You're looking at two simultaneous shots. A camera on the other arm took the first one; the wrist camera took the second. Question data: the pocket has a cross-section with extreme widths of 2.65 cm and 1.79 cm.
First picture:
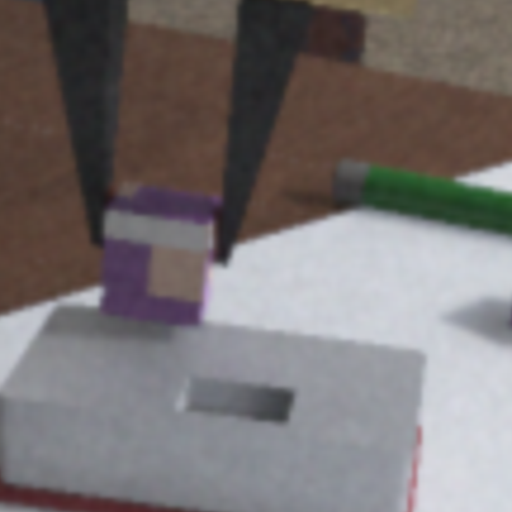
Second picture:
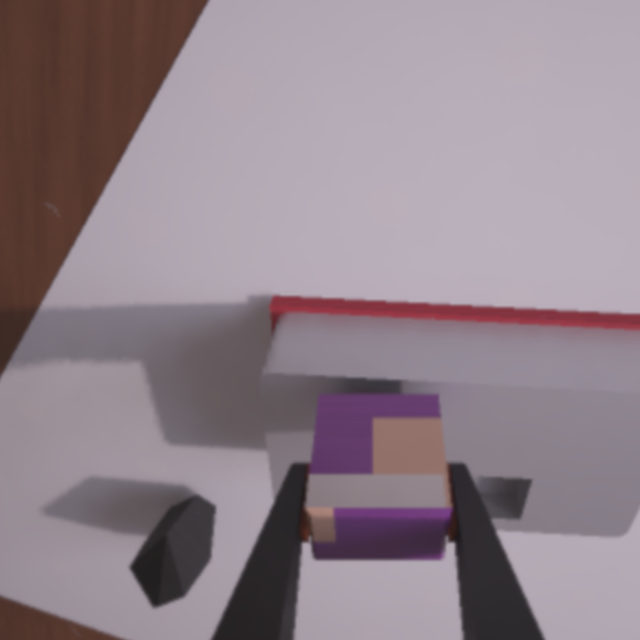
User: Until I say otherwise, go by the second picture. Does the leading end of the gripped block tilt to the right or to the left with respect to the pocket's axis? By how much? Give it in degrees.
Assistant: left, 2°
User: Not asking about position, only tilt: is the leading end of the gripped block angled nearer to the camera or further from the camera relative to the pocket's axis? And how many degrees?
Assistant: nearer, 2°
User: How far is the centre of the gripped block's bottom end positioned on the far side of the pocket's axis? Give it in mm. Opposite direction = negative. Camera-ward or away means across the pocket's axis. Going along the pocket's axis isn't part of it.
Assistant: -36.6
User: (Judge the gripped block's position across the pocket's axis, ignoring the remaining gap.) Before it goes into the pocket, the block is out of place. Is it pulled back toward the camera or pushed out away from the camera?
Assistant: Pulled back
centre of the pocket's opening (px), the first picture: [236, 399]
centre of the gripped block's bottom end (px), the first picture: [156, 308]
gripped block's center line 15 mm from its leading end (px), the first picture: [160, 254]
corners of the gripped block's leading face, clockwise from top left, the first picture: [116, 288], [206, 303], [197, 329], [104, 314]
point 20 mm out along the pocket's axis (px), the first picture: [242, 321]
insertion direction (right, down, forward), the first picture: [-0.08, 0.85, 0.51]
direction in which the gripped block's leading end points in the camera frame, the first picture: [-0.12, 0.83, 0.54]
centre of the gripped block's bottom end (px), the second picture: [378, 417]
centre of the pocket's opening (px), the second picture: [476, 497]
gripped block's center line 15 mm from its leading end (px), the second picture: [378, 473]
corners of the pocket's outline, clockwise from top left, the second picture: [429, 473], [532, 478], [520, 520], [424, 514]
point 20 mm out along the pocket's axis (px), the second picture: [484, 570]
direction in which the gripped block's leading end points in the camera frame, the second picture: [0.00, -0.60, 0.80]
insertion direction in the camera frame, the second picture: [0.04, -0.58, 0.82]
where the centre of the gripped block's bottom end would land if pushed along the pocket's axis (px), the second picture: [379, 401]
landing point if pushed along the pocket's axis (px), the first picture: [155, 326]
